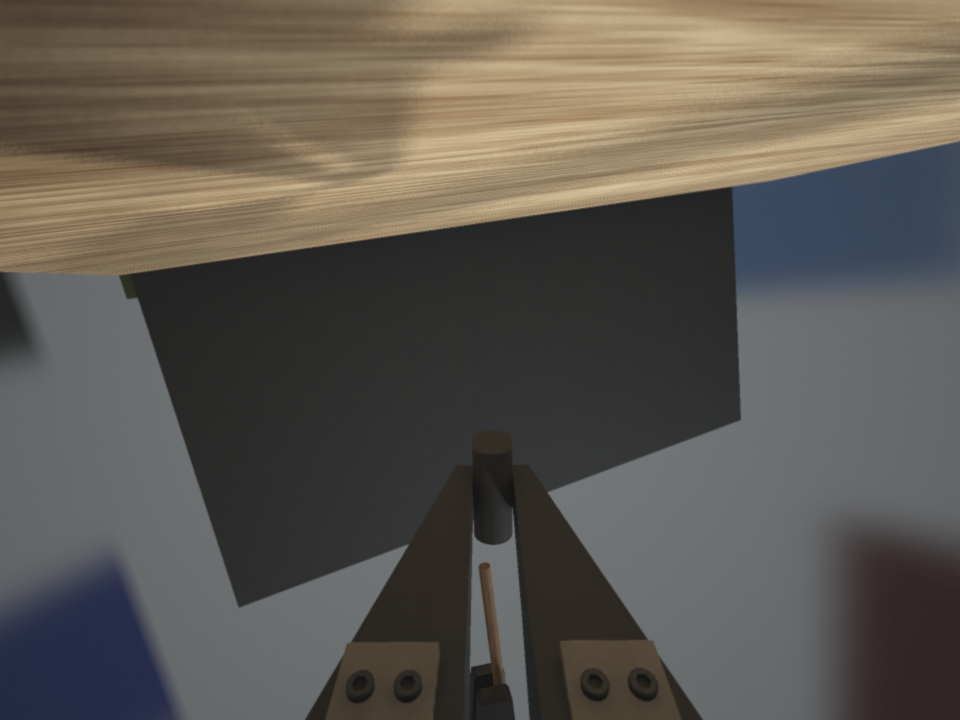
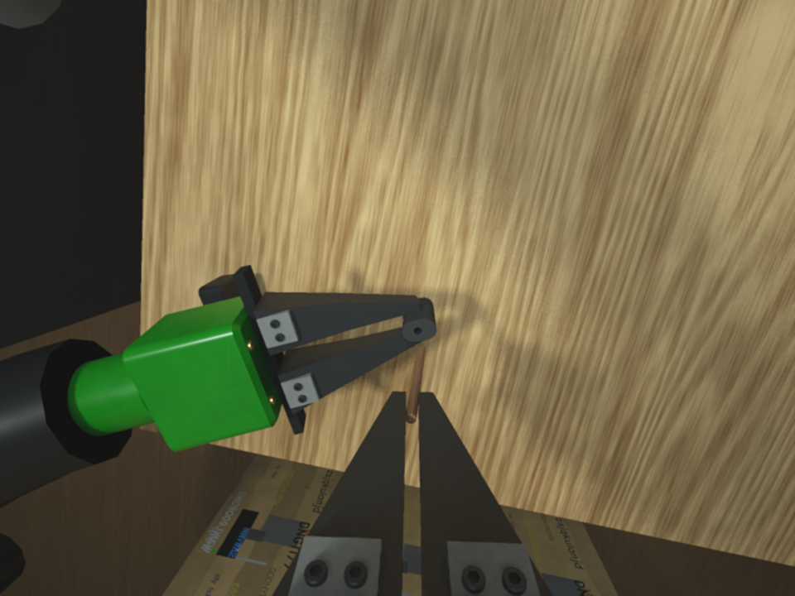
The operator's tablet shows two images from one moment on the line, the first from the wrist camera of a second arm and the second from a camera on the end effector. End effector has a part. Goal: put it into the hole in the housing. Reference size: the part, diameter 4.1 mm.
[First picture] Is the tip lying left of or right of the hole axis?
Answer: left

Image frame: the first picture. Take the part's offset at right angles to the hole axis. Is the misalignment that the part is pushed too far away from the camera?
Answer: Yes

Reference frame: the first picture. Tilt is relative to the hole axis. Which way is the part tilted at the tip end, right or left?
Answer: Left

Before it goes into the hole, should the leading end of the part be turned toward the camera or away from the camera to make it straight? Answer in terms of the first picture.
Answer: toward

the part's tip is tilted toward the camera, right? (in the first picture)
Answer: no

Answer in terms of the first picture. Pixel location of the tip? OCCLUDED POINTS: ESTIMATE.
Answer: (484, 566)

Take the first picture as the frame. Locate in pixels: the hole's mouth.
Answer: (492, 529)

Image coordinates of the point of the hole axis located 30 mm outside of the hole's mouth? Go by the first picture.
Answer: (493, 604)

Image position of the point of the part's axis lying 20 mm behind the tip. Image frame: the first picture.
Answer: (490, 617)

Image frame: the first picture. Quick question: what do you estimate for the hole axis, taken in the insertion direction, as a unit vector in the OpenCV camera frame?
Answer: [-0.02, -0.97, -0.23]

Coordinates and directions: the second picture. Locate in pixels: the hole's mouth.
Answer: (418, 331)

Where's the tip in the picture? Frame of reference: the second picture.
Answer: (421, 349)

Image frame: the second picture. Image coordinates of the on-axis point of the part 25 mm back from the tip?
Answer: (418, 373)

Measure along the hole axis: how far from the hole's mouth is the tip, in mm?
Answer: 15.1 mm

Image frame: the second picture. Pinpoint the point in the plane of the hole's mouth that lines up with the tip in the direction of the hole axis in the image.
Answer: (421, 335)

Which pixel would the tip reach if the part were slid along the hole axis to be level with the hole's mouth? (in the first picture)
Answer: (483, 527)
